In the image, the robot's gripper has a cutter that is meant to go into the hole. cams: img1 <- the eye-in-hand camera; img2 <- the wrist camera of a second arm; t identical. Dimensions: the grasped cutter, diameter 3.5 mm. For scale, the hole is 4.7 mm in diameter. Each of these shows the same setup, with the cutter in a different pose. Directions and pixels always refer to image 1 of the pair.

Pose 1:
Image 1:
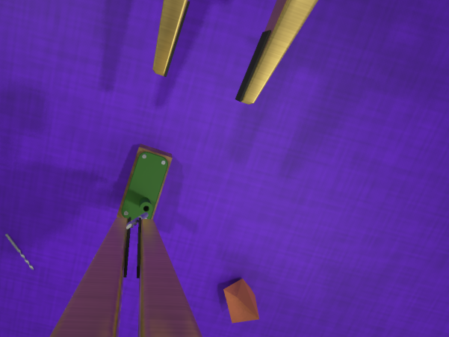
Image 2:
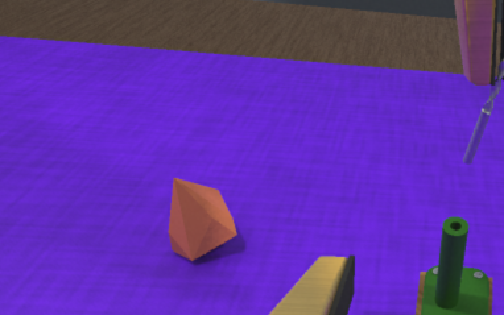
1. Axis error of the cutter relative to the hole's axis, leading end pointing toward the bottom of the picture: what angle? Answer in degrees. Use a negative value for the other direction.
2.2
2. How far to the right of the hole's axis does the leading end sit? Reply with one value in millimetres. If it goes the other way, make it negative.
-1
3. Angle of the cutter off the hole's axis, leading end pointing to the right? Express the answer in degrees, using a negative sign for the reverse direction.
10.4
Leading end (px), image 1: (145, 214)
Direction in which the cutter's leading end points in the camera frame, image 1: [0.13, 0.04, 0.99]
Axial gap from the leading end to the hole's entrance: 35 mm

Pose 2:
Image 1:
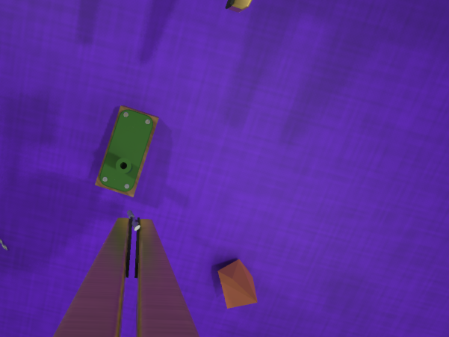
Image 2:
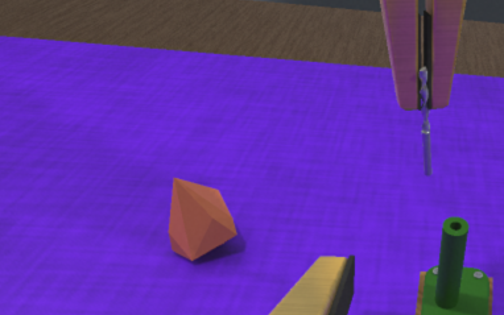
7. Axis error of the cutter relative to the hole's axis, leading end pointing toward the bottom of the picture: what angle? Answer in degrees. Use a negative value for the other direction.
-0.2
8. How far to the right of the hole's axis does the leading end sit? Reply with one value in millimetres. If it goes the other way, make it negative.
4
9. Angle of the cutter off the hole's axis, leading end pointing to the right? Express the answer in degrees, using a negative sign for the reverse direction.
-5.4
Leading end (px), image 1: (129, 212)
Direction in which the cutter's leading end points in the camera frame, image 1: [-0.14, 0.00, 0.99]
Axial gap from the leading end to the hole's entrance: 0 mm

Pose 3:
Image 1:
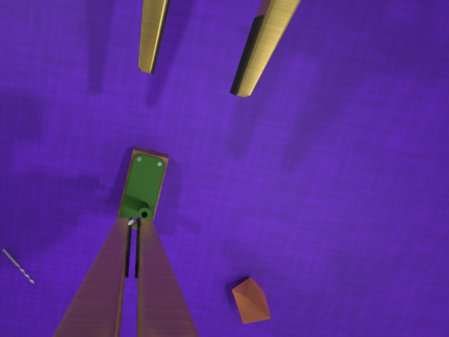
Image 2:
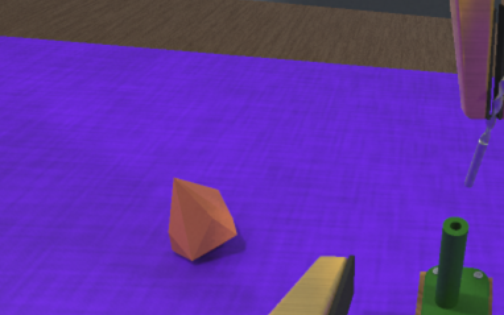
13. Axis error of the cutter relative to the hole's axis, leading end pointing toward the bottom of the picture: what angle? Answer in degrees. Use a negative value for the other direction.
7.6
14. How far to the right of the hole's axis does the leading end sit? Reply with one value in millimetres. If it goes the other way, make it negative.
-3
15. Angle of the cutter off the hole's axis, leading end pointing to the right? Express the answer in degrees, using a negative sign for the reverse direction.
5.9
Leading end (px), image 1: (141, 219)
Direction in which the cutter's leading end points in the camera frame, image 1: [0.06, 0.14, 0.99]
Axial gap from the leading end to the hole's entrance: 23 mm

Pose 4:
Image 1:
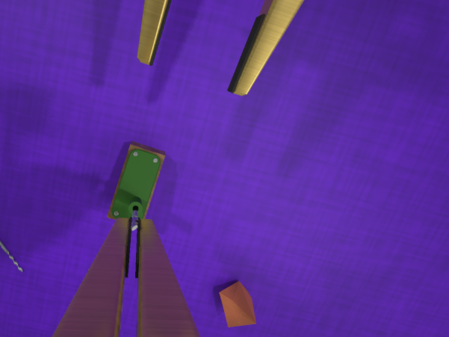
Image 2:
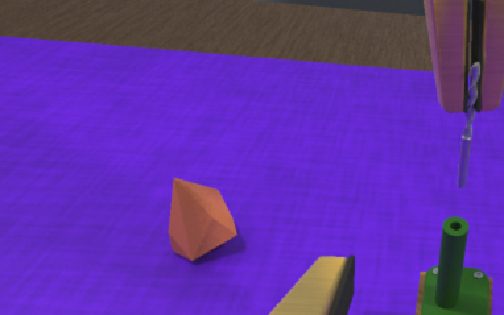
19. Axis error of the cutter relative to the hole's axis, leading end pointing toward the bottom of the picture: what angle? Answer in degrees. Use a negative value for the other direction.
0.0
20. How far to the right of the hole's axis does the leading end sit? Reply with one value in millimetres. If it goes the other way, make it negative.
0
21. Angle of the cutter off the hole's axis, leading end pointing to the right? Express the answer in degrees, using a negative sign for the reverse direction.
0.0
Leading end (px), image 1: (135, 212)
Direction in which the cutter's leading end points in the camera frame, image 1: [-0.05, 0.00, 1.00]
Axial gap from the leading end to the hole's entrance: 23 mm
